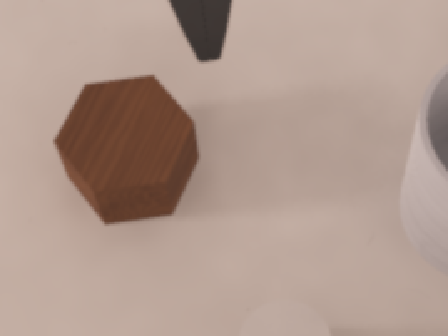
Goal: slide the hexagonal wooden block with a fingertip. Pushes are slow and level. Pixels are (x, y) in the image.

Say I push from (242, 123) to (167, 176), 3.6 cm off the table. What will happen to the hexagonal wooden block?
It slides, and turns clockwise by about 25° (seen from above).
